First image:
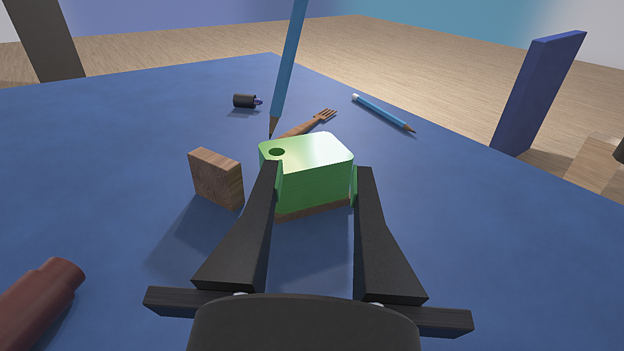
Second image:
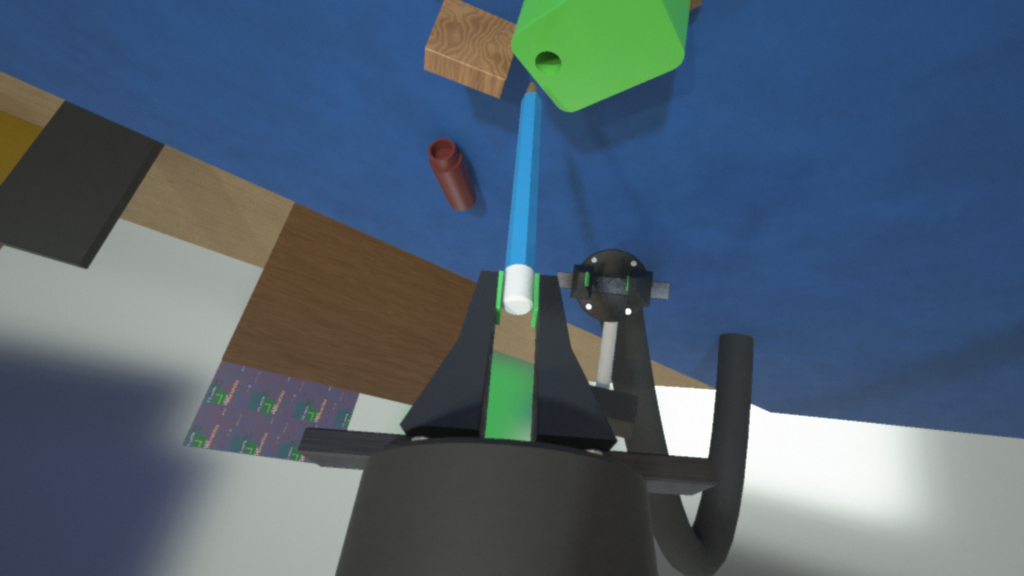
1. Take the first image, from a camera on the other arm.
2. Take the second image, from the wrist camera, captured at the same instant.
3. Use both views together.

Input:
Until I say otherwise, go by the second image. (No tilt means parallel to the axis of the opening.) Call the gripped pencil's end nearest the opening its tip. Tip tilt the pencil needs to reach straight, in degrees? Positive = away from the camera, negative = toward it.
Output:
-18°

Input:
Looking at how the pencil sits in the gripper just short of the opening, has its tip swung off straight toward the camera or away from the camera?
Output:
Its tip has swung 18° away from the camera.

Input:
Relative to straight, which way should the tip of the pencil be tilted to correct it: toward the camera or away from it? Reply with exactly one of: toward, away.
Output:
toward

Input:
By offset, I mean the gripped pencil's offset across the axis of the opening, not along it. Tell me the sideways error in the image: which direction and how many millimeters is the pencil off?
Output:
Left, 5.6 mm

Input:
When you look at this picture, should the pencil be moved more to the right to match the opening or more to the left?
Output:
right

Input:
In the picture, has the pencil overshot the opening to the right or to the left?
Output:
It has overshot to the left.

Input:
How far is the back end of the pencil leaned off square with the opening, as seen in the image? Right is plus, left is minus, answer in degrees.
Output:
6°

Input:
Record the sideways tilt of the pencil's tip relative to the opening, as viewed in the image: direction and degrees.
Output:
Left, 6°

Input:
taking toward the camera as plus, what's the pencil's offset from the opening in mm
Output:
-2.2 mm

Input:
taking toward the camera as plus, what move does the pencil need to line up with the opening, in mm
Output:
+2.2 mm

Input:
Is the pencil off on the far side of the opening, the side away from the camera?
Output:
Yes
